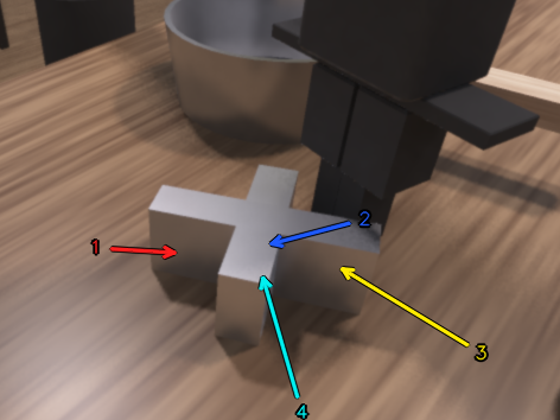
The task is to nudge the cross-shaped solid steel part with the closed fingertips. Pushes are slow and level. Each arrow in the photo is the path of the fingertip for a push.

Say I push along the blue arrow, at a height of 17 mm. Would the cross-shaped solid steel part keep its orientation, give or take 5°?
Yes
